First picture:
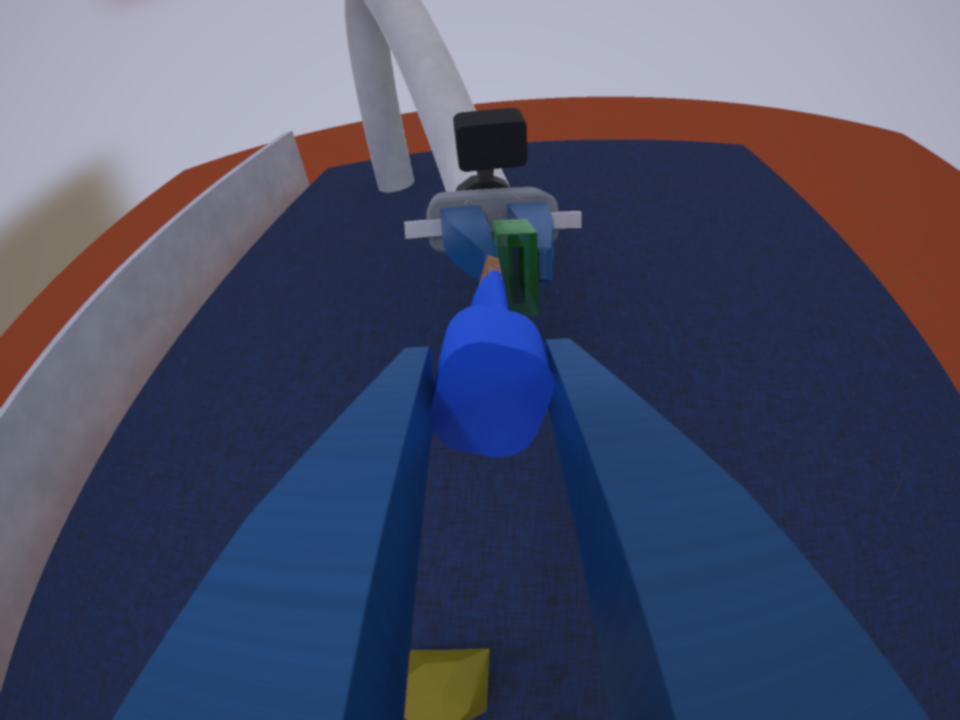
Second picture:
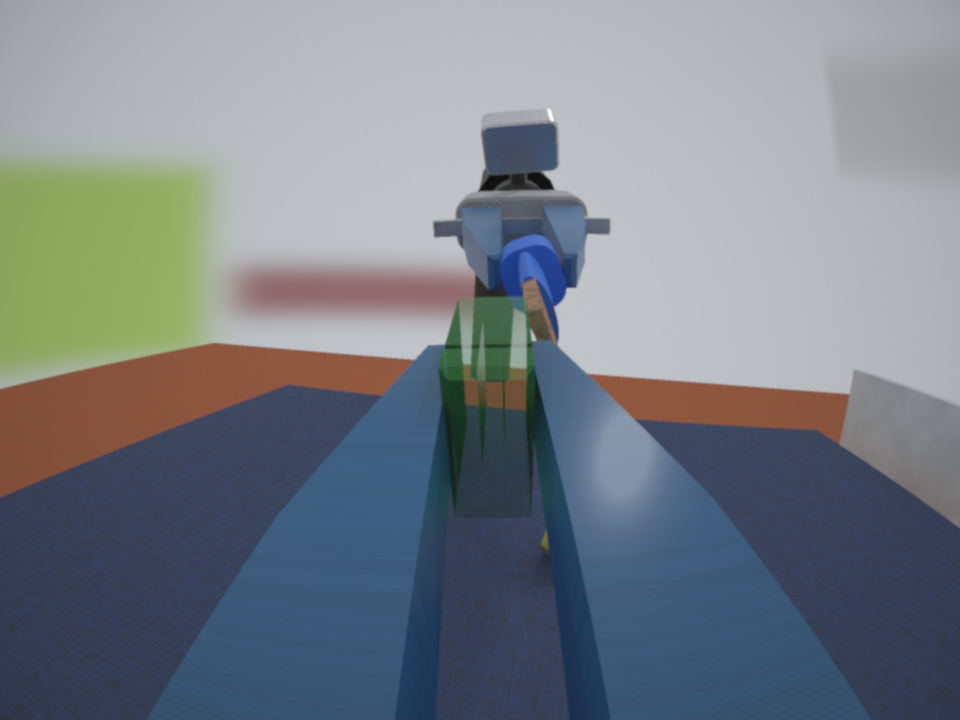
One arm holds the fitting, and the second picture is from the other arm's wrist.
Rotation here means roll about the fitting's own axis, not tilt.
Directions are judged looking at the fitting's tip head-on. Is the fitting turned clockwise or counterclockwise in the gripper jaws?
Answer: Counterclockwise
